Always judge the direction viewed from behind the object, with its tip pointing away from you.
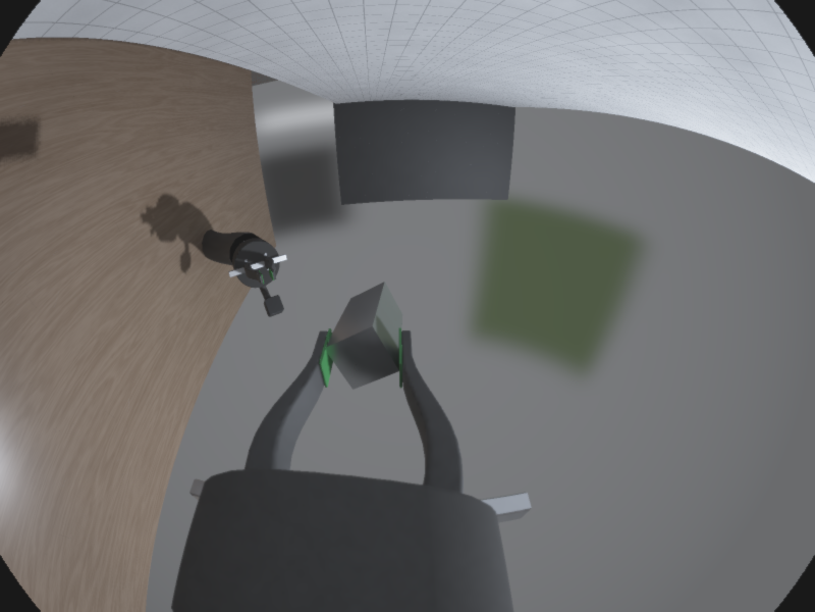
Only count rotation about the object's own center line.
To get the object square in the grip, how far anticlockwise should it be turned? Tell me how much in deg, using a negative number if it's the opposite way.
-26.4
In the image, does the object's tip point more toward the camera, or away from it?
away
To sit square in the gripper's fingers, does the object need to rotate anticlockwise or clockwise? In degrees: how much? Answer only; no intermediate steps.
26.4° clockwise
